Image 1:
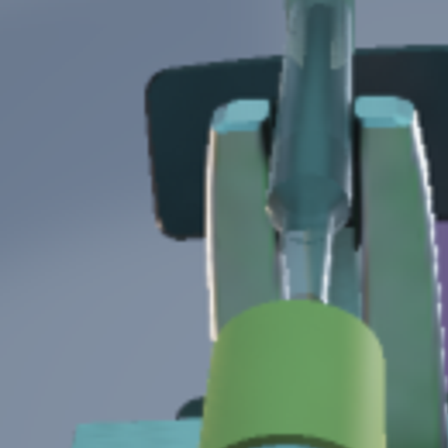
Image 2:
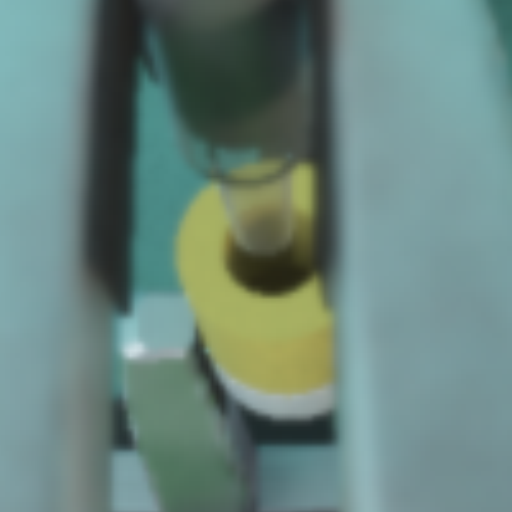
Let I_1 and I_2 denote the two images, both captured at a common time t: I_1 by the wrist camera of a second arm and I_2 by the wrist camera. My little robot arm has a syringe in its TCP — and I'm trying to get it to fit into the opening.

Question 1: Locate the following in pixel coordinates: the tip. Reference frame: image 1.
(303, 309)
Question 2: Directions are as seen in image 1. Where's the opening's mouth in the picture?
(297, 363)
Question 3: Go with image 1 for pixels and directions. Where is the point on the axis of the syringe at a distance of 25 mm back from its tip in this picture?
(310, 169)
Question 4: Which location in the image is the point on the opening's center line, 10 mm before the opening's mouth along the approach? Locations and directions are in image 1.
(302, 291)
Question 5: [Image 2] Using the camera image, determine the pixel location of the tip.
(263, 226)
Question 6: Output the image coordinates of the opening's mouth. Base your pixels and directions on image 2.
(272, 248)
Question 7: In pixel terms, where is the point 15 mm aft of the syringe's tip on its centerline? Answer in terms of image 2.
(247, 135)
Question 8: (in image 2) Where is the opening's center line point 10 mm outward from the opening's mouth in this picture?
(262, 198)
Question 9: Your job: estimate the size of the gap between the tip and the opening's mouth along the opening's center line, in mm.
9.8
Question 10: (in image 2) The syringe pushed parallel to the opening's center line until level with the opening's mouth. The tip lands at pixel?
(273, 274)
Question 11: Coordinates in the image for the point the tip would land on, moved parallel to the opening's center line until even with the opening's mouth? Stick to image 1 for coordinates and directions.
(299, 380)
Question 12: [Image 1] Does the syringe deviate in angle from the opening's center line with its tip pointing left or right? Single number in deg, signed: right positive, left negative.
1
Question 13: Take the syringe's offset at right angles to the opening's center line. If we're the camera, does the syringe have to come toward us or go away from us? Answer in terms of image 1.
toward us
